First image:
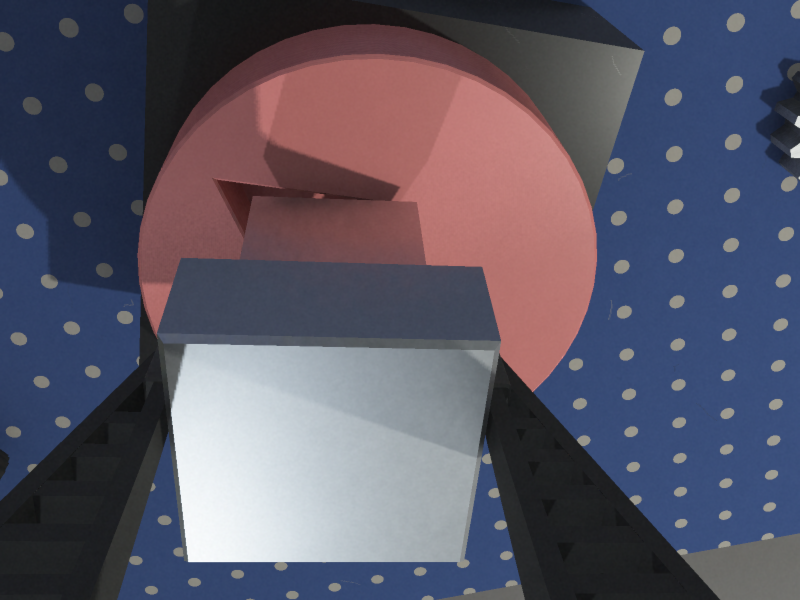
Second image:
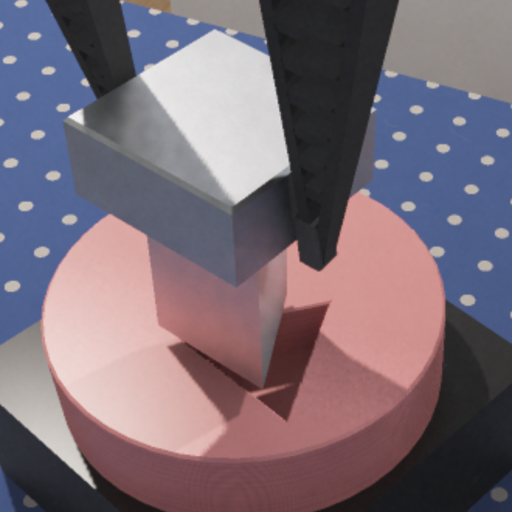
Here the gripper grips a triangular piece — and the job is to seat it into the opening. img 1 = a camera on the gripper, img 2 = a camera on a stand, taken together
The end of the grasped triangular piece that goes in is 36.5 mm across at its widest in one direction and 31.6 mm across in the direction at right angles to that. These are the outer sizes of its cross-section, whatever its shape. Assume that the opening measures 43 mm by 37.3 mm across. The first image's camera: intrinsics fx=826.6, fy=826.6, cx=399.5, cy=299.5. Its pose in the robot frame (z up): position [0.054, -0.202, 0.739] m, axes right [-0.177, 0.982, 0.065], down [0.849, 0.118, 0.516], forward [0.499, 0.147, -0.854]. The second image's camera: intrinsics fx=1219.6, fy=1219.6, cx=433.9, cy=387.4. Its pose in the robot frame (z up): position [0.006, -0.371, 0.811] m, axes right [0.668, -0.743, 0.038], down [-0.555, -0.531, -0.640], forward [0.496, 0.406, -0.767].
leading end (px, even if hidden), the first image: (334,237)
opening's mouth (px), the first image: (305,241)
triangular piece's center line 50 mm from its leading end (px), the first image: (330,374)
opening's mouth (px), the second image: (264,350)
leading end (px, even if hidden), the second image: (236,337)
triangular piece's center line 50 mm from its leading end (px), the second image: (227,190)
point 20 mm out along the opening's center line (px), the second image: (258,298)
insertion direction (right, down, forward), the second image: [-0.04, 0.64, 0.77]
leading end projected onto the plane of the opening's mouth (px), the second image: (237,345)
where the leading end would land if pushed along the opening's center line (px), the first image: (334,231)
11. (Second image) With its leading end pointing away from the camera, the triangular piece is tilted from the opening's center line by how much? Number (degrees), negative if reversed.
-2
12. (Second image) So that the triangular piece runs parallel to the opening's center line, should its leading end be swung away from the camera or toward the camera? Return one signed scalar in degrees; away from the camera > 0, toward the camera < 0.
+2
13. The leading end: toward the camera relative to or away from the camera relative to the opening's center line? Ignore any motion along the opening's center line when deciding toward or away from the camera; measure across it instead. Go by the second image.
away
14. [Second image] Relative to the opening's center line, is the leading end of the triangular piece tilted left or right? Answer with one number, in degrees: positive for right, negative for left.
-3
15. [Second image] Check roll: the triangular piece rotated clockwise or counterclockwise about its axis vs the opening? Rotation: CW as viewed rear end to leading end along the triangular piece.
counterclockwise
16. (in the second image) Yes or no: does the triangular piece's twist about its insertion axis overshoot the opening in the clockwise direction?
No
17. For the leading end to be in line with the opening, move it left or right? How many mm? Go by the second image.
right, 7 mm
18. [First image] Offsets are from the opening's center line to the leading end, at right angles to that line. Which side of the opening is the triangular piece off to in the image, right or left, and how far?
Right, 7 mm
